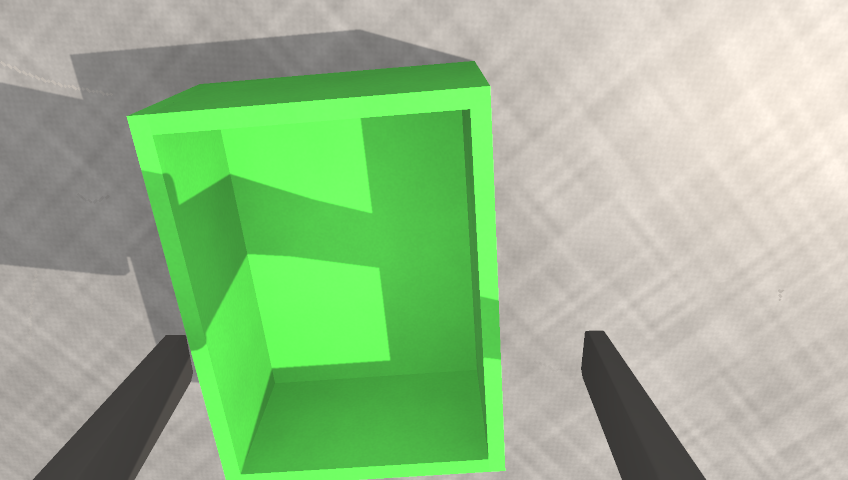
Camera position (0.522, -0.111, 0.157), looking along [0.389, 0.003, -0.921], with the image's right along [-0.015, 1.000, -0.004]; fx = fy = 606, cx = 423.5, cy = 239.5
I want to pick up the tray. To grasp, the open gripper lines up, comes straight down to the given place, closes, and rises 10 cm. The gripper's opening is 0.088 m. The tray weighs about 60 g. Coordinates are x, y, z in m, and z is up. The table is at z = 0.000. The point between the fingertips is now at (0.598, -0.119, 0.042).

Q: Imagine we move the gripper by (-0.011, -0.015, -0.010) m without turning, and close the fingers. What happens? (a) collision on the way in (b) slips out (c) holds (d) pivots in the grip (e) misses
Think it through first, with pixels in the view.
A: Open fingertips: (134, 286) and (513, 282)
Their height above the table: 0.032 m
Way in: clear.
The fingers overlap it by 0.009 m from their tips.
Width at the pads: 0.070 m
Once gripped, the pads press on it head-on.
Weight: about 60 g
Center of mass: (352, 267), 0.004 m horizontally from the middle of where it's gripped
The pads can hold that.
Answer: c

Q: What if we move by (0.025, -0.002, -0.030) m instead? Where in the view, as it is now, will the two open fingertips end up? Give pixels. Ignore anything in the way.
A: (231, 369) and (539, 366)

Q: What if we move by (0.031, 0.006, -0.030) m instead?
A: (263, 386) and (567, 384)

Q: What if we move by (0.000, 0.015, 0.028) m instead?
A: (217, 443) and (705, 439)
